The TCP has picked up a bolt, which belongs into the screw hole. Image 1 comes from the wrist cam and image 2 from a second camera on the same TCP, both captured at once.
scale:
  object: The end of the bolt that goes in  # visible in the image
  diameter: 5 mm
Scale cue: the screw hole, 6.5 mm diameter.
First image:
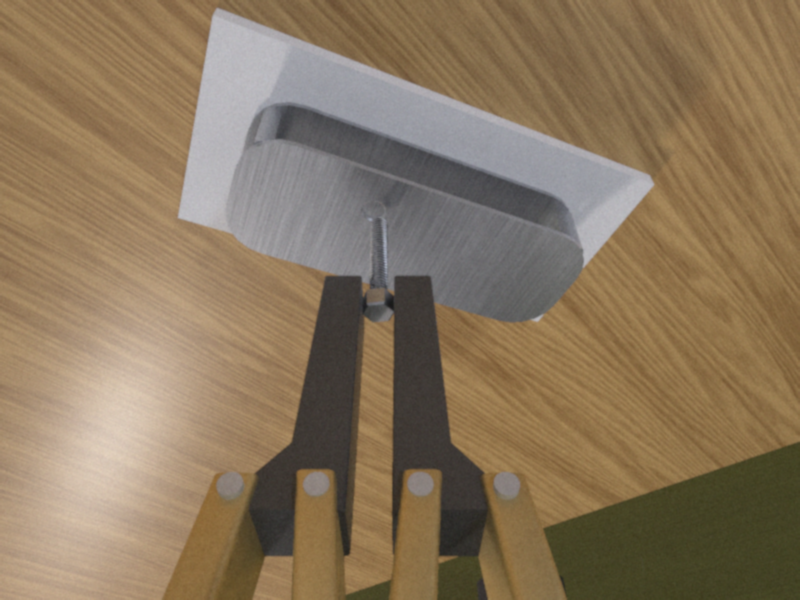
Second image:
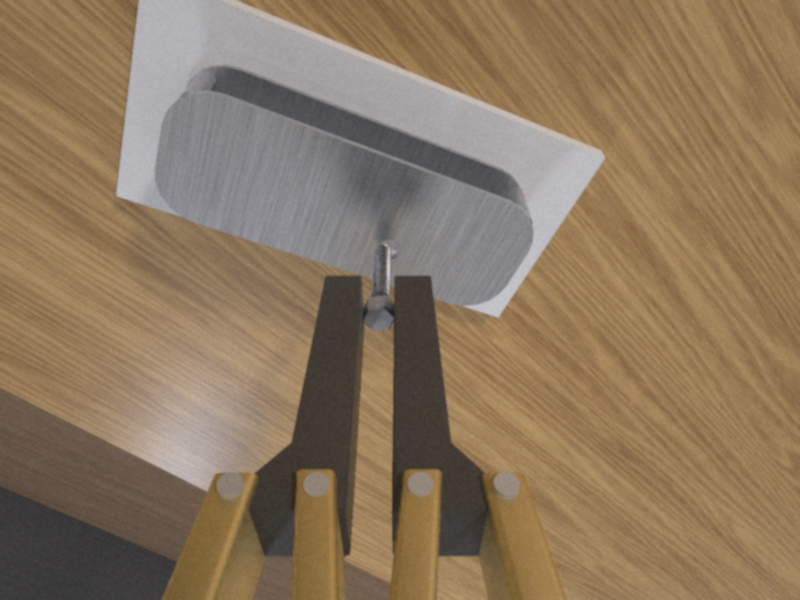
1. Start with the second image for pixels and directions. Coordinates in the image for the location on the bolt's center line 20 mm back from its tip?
(380, 288)

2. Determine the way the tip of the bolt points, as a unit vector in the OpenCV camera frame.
[0.01, -0.59, 0.81]

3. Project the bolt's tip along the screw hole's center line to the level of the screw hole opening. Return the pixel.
(383, 244)

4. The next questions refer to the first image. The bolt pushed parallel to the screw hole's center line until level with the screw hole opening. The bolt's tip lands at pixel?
(379, 216)

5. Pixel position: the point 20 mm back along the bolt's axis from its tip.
(378, 273)

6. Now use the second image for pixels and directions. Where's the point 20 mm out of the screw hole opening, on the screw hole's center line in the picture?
(388, 290)

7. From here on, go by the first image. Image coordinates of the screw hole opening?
(373, 211)

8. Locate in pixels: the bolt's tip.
(379, 223)

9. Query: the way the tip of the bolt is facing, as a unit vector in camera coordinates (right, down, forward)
[-0.01, -0.76, 0.65]

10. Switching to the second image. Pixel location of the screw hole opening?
(389, 249)

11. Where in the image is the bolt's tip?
(383, 250)

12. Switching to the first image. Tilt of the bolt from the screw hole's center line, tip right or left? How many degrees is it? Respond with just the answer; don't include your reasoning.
Left, 1°

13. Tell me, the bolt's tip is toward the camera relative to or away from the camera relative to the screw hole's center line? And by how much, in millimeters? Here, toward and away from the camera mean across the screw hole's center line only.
Away, 2 mm

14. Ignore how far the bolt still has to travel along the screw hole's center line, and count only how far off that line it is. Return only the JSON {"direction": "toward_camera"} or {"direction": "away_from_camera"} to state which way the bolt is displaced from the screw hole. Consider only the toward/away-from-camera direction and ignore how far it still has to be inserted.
{"direction": "away_from_camera"}

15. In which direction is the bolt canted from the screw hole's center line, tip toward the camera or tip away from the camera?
Toward

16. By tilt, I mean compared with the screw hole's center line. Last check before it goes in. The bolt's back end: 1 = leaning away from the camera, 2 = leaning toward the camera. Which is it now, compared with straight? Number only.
1

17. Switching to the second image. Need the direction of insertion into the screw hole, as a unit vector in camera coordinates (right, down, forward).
[0.00, -0.63, 0.77]
